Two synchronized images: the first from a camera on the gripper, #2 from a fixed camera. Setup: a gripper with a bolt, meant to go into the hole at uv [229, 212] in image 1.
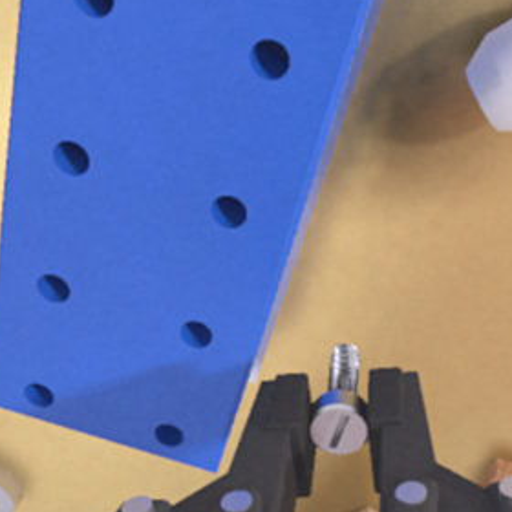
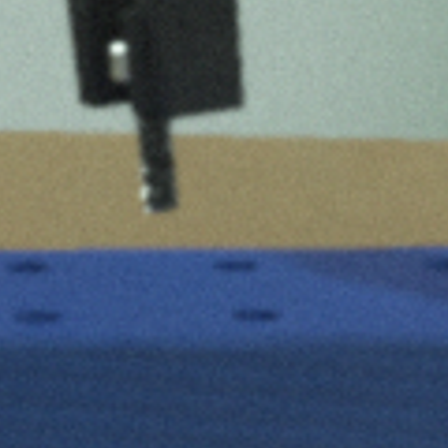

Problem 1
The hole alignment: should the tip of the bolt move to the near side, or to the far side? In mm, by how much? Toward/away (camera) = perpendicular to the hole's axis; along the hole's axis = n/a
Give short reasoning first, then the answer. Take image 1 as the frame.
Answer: Image 1: leading end at (345, 354), hole at (229, 212)
Image 2: leading end at (162, 209), hole at (28, 267)
Let g be the gap along the axis, d the offset away from image 1's camera, and s the offset to the right in image 1
s ≈ 30.9 mm
In image 1 it looks 14.9 mm out along the axis: 0.5 g + 0.85 d - 0.17 s = 14.9
In image 2 it looks 8.8 mm out along the axis: 0.98 g + 0.01 d + 0.22 s = 8.8
Solving: g = 1.8 mm, d = 22.6 mm
Answer: 22.6 mm to the near side

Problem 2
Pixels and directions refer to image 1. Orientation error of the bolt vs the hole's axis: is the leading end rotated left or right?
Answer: Left

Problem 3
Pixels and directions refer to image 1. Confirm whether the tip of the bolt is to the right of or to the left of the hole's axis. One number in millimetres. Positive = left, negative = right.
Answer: -30.9

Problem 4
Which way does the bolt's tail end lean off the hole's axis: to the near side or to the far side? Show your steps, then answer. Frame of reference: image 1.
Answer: Leading end at (345, 354)
20 mm back along its center line: (340, 411)
If it were straight, that would be at (333, 416)
The difference has a component of 7.1 px to the near side
At about 4.09 px/mm, that's 7.1 / 4.09 = 1.7 mm
Its tail end leans asin(1.7 / 20) = 5° that way, so its leading end points to the far side
Answer: Near side

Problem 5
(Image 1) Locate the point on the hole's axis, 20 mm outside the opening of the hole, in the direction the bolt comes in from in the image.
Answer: (202, 263)

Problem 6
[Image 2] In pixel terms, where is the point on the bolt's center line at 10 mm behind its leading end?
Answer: (155, 145)

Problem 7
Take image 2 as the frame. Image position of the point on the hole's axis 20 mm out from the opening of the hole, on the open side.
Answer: (26, 132)

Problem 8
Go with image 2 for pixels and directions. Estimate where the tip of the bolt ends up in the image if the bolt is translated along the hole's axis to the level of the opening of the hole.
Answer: (162, 221)

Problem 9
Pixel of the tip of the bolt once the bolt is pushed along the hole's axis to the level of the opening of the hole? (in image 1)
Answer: (346, 349)

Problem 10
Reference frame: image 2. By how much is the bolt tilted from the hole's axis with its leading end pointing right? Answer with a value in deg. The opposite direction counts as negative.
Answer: 5

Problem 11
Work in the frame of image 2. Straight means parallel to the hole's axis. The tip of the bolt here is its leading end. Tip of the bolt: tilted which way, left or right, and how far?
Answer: 5° to the right
